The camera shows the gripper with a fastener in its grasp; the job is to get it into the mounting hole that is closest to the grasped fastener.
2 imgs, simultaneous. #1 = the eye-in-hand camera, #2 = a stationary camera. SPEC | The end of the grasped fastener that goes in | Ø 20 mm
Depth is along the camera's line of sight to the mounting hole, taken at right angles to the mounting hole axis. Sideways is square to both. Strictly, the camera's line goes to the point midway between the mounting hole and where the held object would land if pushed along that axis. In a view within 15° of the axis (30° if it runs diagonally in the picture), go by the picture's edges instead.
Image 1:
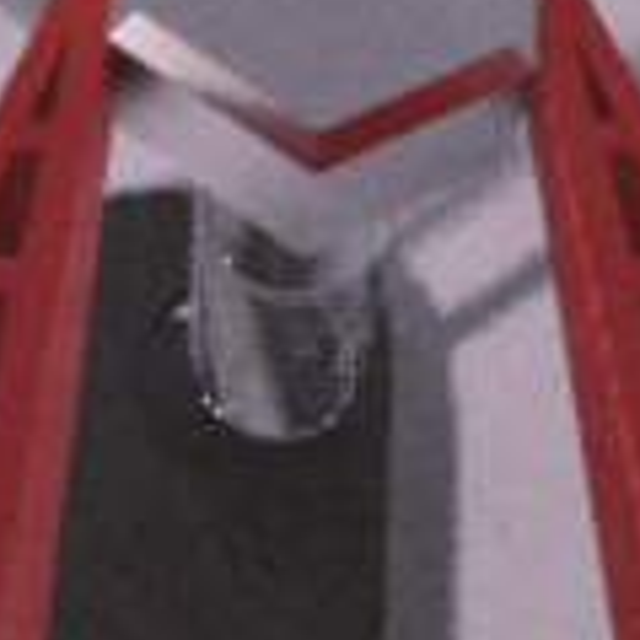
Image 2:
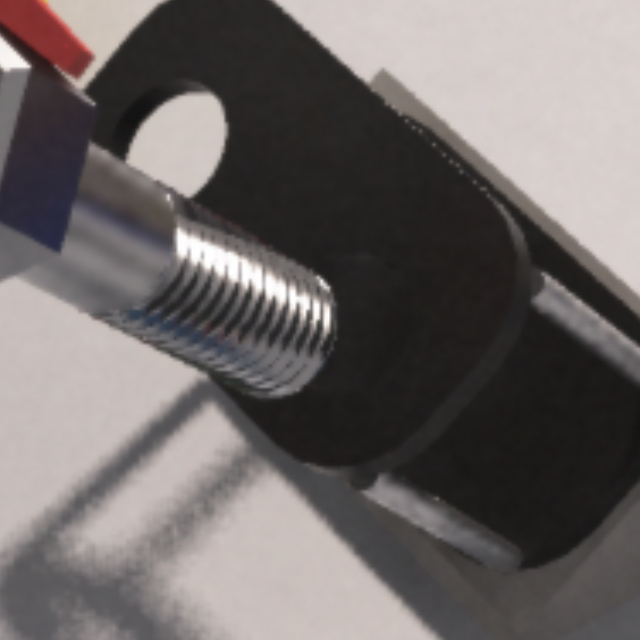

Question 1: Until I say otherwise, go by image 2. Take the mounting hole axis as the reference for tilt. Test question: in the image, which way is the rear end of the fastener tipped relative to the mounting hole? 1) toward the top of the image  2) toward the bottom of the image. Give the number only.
2
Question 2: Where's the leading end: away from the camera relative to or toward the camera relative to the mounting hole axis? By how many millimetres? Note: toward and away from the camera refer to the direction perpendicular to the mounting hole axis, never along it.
1.0 mm away
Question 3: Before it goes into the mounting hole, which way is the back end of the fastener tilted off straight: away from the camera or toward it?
The back end is tilted 2° toward the camera.
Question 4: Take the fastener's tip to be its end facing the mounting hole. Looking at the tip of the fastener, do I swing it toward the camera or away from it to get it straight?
Toward
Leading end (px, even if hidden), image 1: (278,350)
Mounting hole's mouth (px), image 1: (222,374)
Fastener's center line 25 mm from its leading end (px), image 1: (289,264)
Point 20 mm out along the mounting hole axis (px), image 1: (219,320)
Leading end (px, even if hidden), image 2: (281,333)
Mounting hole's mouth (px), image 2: (348,323)
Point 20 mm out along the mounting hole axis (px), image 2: (278,276)
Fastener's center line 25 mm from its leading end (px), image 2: (188,283)
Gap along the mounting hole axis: 10.9 mm
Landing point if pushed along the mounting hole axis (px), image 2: (319,358)
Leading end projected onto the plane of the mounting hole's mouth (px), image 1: (278,378)
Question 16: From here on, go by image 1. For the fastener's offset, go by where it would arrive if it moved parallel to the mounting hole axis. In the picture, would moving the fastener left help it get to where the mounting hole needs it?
Yes
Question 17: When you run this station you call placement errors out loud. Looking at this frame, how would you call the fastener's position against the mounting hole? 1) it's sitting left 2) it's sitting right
2
